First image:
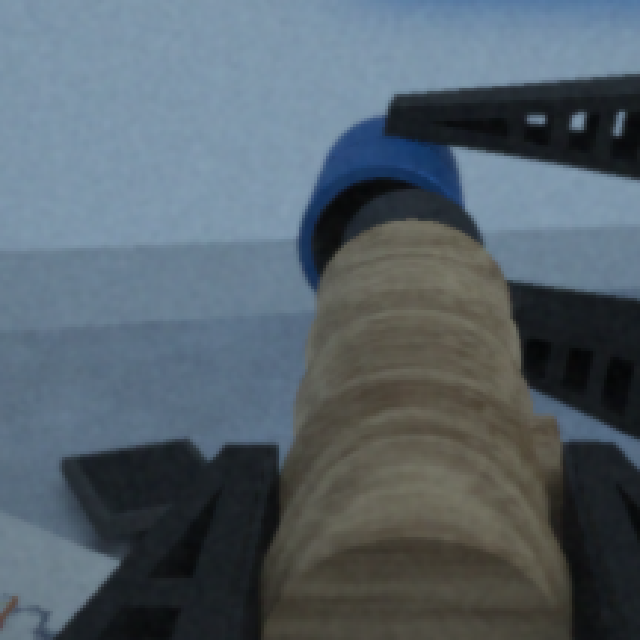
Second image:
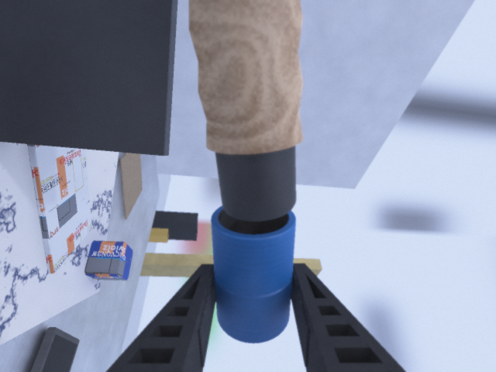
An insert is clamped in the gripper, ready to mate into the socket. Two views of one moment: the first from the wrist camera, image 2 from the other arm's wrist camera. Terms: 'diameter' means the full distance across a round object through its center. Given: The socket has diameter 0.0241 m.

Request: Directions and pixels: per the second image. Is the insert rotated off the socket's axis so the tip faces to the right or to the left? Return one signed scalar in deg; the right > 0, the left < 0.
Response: 4.5
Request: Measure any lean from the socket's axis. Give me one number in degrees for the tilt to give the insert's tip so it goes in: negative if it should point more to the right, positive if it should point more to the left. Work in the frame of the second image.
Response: +4.5°
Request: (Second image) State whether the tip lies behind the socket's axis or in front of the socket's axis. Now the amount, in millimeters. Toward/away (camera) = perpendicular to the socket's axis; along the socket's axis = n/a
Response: In front, 4.7 mm
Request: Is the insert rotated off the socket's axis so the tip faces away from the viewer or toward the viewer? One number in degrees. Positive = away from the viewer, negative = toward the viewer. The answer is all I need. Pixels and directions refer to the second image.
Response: 1.3
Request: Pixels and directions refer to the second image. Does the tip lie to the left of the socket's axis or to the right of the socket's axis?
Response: Right
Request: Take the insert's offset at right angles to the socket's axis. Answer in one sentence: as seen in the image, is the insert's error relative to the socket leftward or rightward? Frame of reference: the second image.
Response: Its error is rightward.
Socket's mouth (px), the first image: (383, 247)
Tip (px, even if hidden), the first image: (412, 254)
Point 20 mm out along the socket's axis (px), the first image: (379, 288)
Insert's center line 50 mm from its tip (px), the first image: (413, 421)
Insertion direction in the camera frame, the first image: [0.03, -0.22, 0.97]
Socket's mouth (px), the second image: (253, 215)
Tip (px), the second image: (259, 203)
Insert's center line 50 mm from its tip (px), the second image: (245, 27)
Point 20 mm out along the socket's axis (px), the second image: (253, 160)
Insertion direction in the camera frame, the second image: [0.00, 0.93, 0.37]
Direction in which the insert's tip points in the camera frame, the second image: [0.08, 0.92, 0.38]
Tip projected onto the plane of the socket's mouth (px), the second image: (258, 222)
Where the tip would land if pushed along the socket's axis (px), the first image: (412, 241)
